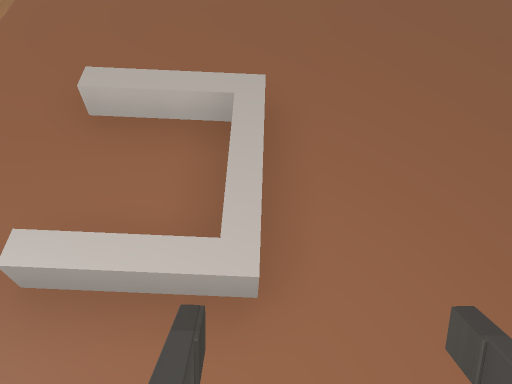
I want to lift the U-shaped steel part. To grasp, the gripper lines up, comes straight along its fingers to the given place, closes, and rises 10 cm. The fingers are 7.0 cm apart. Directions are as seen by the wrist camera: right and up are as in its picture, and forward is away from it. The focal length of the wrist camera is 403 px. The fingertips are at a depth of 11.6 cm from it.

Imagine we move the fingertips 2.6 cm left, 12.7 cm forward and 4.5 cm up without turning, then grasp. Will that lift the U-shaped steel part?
No

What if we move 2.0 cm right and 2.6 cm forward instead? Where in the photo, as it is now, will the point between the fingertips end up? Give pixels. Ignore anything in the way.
(371, 301)

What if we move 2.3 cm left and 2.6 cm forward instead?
(248, 302)

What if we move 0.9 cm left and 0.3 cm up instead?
(294, 315)
